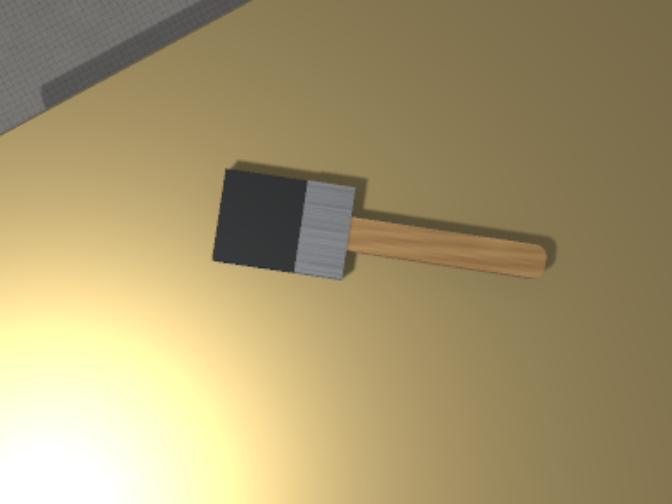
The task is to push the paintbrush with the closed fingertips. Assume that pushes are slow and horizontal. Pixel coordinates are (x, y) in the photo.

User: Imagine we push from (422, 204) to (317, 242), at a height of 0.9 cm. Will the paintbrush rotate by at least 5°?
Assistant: No
